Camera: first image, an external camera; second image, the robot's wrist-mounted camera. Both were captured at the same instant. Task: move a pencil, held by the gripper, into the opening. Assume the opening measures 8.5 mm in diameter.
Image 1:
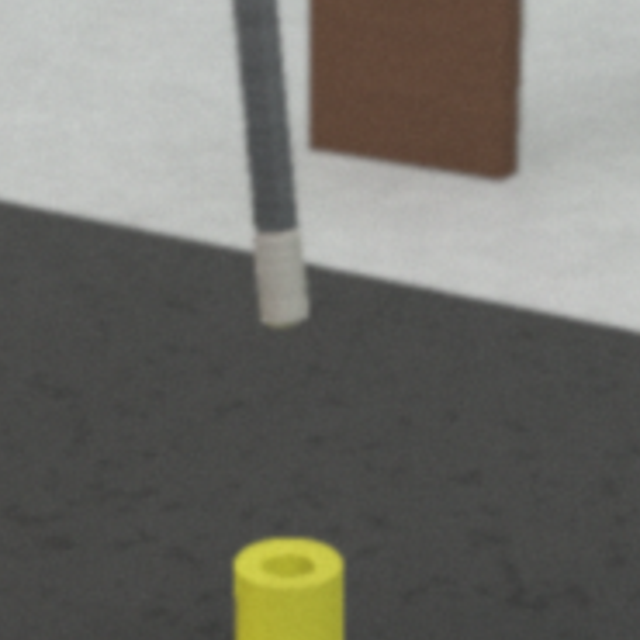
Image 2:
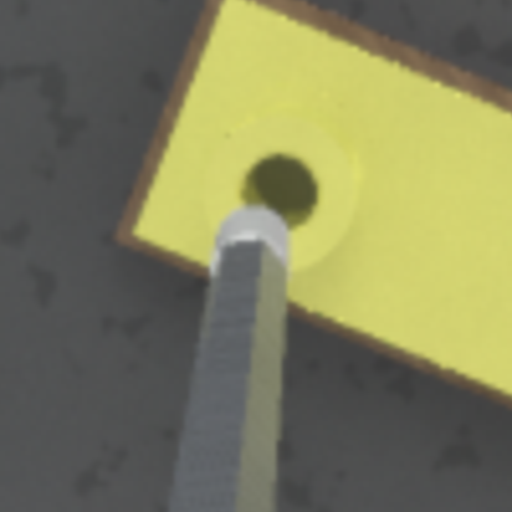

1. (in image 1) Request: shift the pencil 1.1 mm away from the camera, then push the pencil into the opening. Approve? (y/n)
No. That move goes the wrong way. Swing the pencil's tail end 5 degrees right and 4 degrees toward the camera, pivoting on its leading end. Move the pencil 1.1 mm toward the camera. Then push it straight in.
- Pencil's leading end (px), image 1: [285, 322]
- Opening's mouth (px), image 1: [288, 563]
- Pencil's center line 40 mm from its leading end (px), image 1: [259, 59]
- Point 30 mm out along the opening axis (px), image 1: [286, 389]
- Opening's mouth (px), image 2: [279, 194]
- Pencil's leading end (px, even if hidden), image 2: [253, 241]
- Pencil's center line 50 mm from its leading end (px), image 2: [237, 371]
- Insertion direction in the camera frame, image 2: [0.03, -0.29, 0.96]
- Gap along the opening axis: 40.5 mm
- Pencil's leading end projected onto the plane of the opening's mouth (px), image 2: [274, 203]
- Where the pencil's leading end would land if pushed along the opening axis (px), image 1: [287, 559]

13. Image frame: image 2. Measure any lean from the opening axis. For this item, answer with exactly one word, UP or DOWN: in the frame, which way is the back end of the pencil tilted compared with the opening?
DOWN

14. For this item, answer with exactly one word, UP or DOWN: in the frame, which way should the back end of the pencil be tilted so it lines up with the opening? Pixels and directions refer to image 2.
UP
